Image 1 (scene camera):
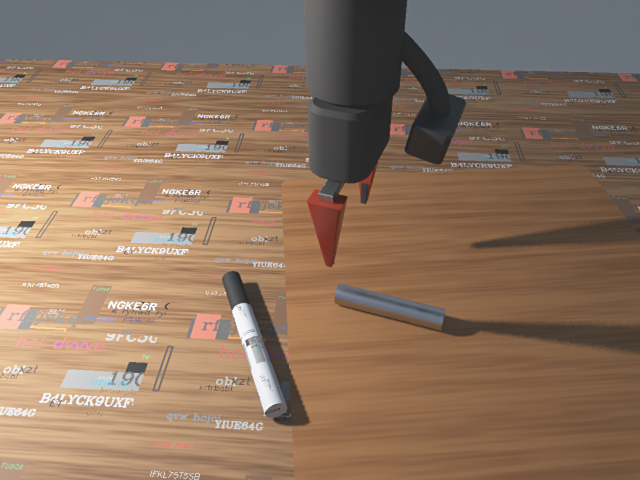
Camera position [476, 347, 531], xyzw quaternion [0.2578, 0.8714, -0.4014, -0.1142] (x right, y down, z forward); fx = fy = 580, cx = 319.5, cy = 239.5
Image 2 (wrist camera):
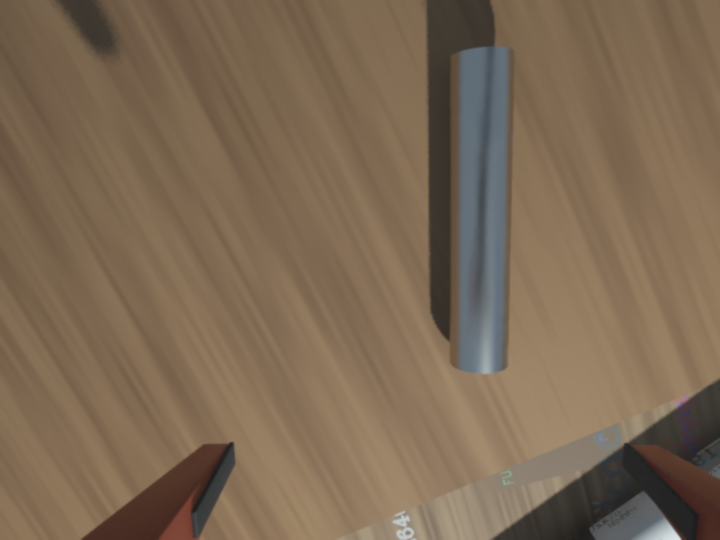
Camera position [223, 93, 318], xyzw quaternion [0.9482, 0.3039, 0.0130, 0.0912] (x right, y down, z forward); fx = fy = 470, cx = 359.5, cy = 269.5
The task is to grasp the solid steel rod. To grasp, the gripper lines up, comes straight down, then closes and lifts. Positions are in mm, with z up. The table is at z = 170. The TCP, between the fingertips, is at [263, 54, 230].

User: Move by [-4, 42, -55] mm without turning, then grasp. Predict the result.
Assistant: It's held firmly, and lifts cleanly.
